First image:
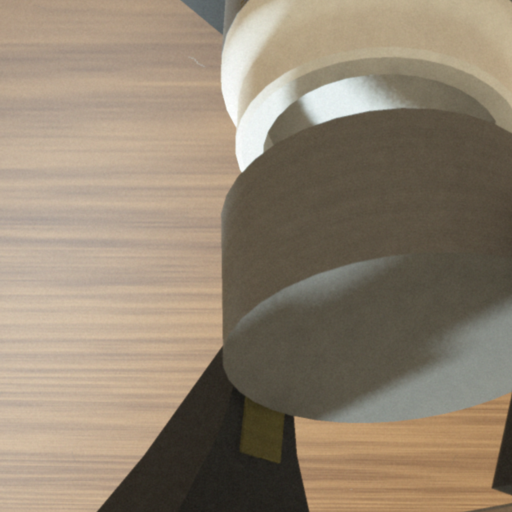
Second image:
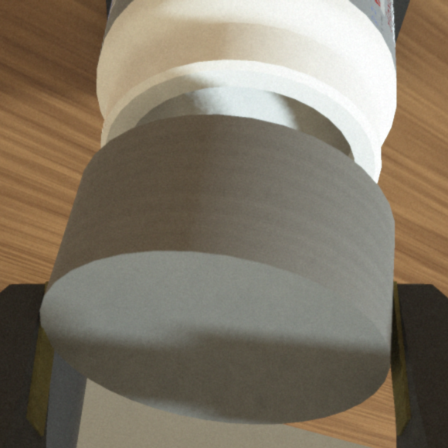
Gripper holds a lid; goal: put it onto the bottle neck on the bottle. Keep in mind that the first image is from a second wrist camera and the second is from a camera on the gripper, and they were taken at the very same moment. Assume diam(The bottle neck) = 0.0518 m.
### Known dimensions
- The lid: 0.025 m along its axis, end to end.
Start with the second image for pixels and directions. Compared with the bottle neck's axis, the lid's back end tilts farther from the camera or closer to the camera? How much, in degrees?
Closer, 1.3°
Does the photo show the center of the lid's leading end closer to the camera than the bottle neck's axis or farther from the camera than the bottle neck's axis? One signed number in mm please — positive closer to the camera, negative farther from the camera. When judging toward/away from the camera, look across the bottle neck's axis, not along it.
0.3
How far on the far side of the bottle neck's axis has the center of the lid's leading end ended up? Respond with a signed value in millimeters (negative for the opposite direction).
-0.3
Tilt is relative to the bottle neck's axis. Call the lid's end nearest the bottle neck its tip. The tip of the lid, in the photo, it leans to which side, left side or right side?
right
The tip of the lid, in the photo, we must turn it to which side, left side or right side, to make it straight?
left
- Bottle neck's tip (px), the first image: (384,160)
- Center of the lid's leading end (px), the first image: (388,221)
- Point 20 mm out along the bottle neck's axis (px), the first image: (389,255)
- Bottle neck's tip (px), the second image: (239,171)
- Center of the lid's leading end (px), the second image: (235,228)
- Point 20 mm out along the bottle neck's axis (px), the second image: (231,261)
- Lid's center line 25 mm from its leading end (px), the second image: (213,353)
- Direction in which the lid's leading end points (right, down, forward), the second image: [0.13, -0.84, 0.52]
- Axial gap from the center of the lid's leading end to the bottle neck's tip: 13.2 mm
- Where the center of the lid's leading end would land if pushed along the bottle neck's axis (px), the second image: (240,170)
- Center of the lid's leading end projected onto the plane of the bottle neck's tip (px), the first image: (384,160)
